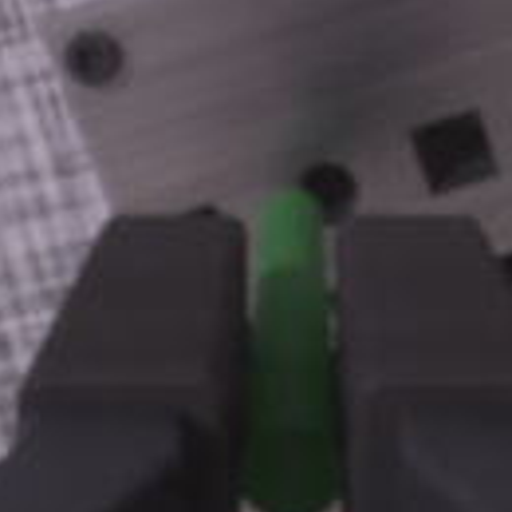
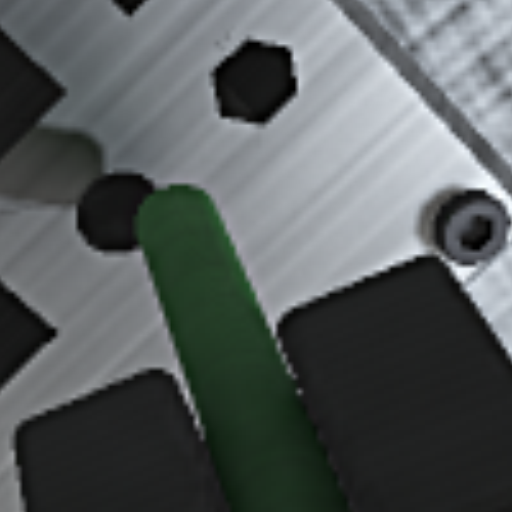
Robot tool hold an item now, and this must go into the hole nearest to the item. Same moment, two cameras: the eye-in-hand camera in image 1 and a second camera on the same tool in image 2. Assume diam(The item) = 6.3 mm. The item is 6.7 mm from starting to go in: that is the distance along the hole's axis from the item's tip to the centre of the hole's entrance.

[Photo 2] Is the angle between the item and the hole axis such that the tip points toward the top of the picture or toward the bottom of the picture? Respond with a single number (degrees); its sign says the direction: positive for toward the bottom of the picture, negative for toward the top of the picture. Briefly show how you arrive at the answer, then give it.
Tip at (176, 222)
30 mm back along its center line: (258, 433)
If it were straight, that would be at (301, 413)
The difference has a component of 18.4 px toward the bottom of the picture
At about 14.73 px/mm, that's 18.4 / 14.73 = 1.2 mm
Its tail end leans asin(1.2 / 30) = 2° that way, so its tip points toward the top of the picture
Answer: -2

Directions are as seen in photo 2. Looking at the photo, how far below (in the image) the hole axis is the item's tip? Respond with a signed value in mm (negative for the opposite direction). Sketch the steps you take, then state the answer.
Tip at (176, 222), hole at (119, 213)
Gap along the axis ≈ 6.7 mm
Pushed straight in, it lands at (155, 190)
Its miss has a component of 21.4 px toward the top of the picture
Scale that way ≈ 12.0 px/mm
Offset = 21.4 / 12.0 = 1.8 mm
Answer: -1.8

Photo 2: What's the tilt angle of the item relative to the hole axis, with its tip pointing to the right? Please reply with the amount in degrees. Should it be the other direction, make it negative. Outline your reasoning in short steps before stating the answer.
Tip at (176, 222)
30 mm back along its center line: (258, 433)
If it were straight, that would be at (301, 413)
The difference has a component of 40.5 px to the left
At about 16.26 px/mm, that's 40.5 / 16.26 = 2.5 mm
Its tail end leans asin(2.5 / 30) = 5° that way, so its tip points to the right
Answer: 5
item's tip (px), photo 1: (291, 219)
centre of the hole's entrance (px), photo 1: (327, 194)
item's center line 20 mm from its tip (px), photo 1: (291, 304)
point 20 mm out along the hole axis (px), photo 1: (314, 268)
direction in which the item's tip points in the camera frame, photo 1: [0.00, -0.16, 0.99]
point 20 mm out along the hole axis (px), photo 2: (184, 323)
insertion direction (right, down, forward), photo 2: [-0.13, -0.48, 0.87]
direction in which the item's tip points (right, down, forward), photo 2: [-0.04, -0.52, 0.85]
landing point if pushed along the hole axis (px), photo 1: (297, 197)

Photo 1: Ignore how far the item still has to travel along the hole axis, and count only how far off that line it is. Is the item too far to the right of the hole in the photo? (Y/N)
N

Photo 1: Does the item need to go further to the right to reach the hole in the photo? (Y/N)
Y
